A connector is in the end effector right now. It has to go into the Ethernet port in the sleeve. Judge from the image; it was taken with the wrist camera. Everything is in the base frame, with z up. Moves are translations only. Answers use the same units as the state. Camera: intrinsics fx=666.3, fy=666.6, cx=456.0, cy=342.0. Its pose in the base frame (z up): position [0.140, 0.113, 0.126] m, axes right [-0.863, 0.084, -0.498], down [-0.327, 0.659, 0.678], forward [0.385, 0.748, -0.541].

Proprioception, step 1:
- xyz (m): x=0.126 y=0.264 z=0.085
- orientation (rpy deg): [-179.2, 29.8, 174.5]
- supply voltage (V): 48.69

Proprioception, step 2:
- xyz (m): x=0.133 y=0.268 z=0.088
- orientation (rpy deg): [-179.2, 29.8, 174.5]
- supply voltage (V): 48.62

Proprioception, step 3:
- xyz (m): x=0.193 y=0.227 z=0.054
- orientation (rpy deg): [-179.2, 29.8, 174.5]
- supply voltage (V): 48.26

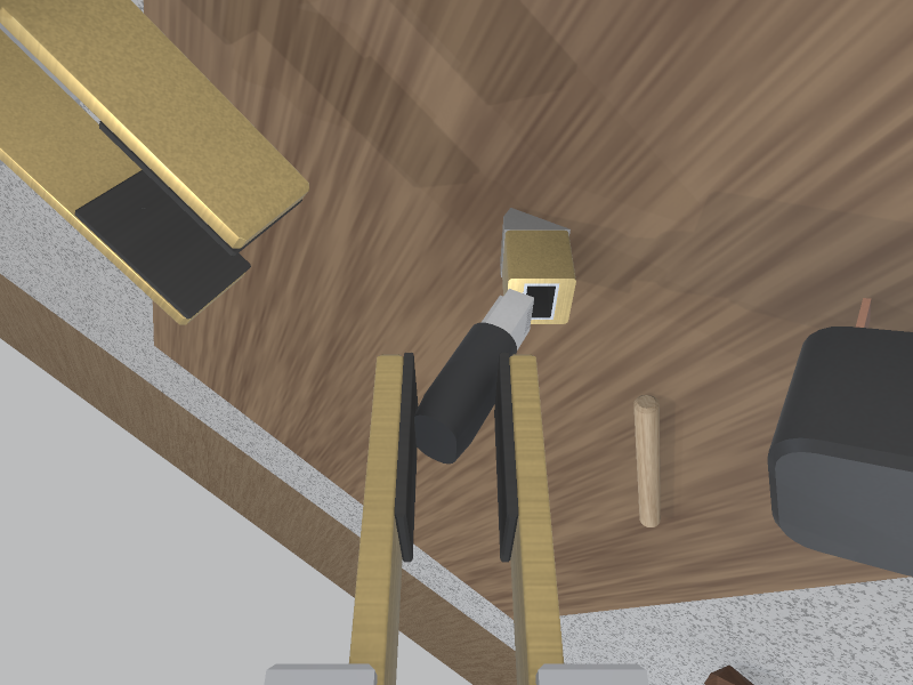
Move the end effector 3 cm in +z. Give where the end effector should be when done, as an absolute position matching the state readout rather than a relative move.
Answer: x=0.193 y=0.227 z=0.084

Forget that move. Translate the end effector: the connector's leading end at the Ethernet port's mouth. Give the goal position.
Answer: x=0.190 y=0.228 z=0.049

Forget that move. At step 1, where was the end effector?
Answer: x=0.126 y=0.264 z=0.085
